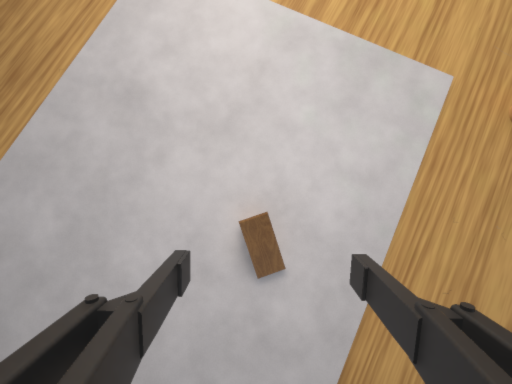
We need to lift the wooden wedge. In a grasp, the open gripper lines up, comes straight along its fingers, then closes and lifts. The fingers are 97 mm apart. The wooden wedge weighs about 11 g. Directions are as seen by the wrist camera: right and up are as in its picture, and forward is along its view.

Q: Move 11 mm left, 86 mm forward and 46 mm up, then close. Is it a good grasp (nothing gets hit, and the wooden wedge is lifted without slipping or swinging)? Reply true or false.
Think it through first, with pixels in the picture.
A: Open fingertips: [202, 189] and [305, 192]
Their height above the table: 14 mm
Way in: clear.
Between the pads: nothing. They close 7 mm to the side of it.
Answer: false

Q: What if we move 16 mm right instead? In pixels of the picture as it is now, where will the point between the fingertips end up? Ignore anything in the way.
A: [297, 267]

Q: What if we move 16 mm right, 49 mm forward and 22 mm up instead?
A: [287, 221]

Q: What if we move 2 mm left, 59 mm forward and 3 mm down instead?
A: [263, 250]

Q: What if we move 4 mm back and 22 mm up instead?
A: [270, 232]

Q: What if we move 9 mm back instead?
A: [271, 271]

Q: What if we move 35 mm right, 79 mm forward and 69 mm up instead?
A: [303, 166]

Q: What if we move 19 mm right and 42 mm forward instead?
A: [292, 251]

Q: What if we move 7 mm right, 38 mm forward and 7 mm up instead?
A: [276, 242]
